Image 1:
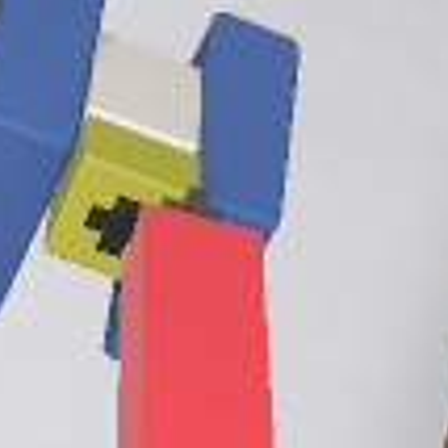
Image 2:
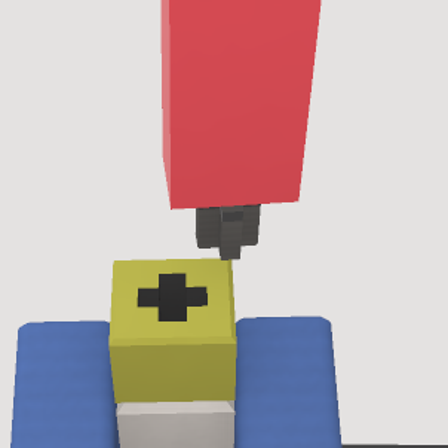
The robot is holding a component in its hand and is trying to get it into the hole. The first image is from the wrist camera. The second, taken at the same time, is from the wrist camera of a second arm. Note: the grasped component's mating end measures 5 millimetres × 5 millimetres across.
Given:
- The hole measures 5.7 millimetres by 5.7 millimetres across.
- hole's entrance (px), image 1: [119, 226]
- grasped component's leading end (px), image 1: [190, 212]
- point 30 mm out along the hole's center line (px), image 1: [103, 439]
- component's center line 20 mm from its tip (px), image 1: [192, 351]
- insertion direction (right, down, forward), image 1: [0.00, -0.69, 0.73]
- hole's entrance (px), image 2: [172, 297]
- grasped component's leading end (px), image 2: [226, 241]
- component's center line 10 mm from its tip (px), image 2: [231, 135]
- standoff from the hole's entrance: 1.8 mm
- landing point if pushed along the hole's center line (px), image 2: [226, 258]
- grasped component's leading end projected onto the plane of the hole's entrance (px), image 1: [190, 200]

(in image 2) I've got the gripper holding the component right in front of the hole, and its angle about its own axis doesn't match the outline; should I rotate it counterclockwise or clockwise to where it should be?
Rotate it 5° clockwise.

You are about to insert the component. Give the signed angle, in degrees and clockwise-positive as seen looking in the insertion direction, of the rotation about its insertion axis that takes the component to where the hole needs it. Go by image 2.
+5°

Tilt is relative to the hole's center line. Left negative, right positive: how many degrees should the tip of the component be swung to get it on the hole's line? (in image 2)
2°

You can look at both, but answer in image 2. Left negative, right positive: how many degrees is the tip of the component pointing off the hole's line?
-2°

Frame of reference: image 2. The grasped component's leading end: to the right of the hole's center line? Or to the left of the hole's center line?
right

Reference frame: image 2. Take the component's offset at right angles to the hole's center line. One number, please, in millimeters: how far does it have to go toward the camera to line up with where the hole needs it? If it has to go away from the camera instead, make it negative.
+4.6 mm

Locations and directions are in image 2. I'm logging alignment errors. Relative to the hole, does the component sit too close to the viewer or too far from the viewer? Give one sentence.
It sits too far from the viewer.

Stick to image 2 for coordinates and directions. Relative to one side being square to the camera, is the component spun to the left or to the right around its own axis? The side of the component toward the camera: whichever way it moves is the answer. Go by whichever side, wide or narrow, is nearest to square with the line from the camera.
right

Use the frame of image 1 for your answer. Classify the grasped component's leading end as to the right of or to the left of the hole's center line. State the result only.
right

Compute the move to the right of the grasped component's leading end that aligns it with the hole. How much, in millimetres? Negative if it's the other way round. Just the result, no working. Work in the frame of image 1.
-5.8
